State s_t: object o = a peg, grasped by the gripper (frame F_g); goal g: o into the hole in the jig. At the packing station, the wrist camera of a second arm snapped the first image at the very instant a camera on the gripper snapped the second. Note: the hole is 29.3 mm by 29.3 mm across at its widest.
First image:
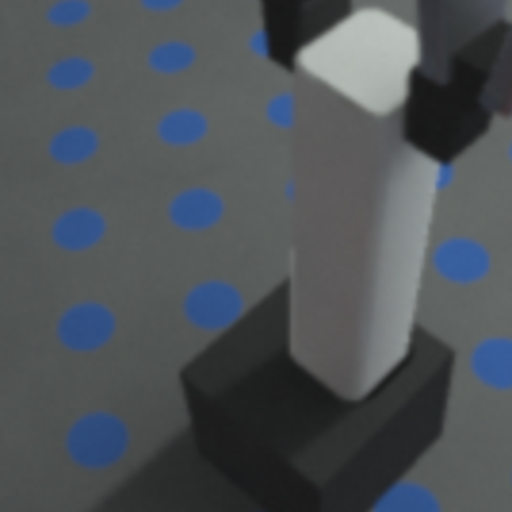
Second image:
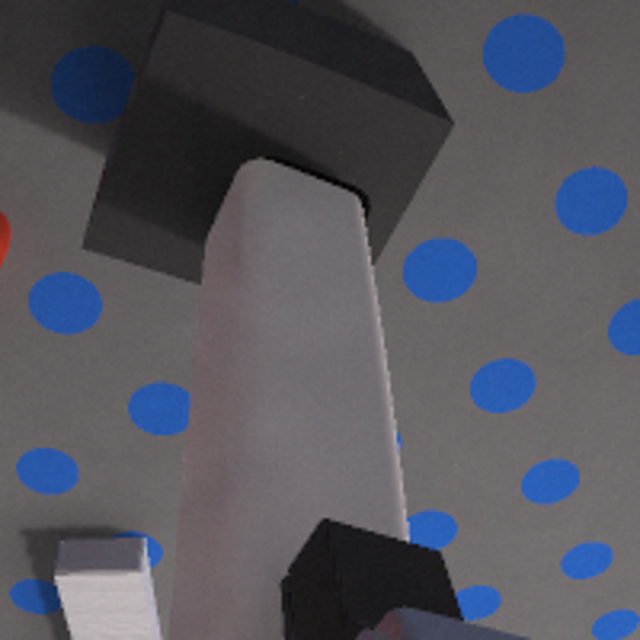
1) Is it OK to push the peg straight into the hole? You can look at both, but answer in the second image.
Not yet. Swing the peg's tail end 2° to the right and 3° toward the viewer, pivoting on its leading end. Shift the peg 0.0023 m to the right and 0.0022 m away from the viewer. Then guide it straight in.
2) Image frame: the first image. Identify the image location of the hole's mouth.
[357, 353]
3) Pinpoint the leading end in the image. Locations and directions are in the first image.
[348, 351]
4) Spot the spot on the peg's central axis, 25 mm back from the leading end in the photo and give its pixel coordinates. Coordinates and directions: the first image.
[352, 307]
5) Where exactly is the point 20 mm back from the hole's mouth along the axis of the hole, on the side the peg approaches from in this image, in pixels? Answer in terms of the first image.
[357, 317]
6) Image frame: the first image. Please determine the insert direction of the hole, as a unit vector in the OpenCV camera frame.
[-0.05, 0.67, 0.74]
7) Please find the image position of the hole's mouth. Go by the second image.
[293, 224]
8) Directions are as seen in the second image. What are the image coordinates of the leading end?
[282, 224]
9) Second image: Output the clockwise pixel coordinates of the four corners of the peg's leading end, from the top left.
[249, 156], [363, 199], [312, 288], [205, 251]
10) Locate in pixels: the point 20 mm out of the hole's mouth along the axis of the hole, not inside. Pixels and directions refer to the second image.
[298, 267]
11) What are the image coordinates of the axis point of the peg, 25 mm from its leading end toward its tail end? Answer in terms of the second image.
[284, 286]
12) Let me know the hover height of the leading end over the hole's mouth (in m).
0.0038
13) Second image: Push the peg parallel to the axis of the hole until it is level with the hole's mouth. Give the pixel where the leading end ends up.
[282, 217]
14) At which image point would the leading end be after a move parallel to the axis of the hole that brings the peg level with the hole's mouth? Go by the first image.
[348, 358]
